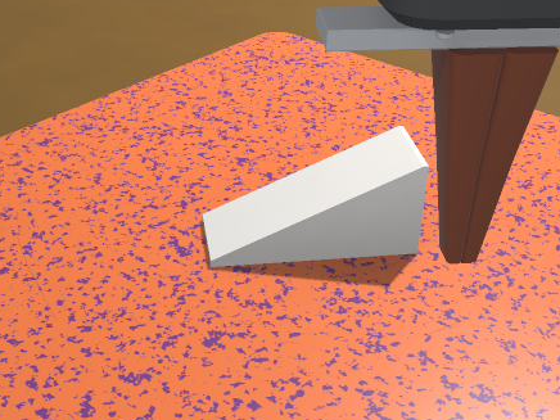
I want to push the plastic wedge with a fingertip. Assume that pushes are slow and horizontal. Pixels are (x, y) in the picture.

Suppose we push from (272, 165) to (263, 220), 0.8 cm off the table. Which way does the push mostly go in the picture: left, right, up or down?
down

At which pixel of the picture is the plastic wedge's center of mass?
(337, 206)

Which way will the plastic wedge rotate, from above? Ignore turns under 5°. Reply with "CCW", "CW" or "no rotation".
CCW
